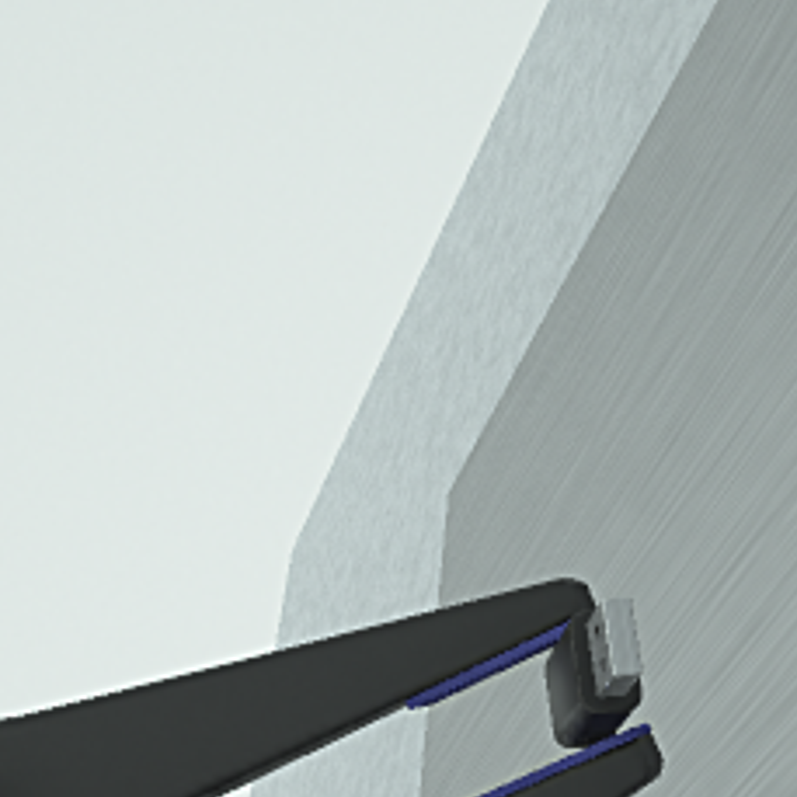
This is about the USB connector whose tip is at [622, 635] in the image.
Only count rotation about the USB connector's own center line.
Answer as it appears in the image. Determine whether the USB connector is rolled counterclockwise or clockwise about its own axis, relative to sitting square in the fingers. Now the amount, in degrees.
clockwise, 17.0°
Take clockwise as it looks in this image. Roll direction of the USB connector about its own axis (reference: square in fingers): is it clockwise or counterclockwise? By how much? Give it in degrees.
clockwise, 17.0°
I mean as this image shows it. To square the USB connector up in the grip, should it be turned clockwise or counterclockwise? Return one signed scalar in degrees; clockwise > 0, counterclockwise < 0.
-17.0
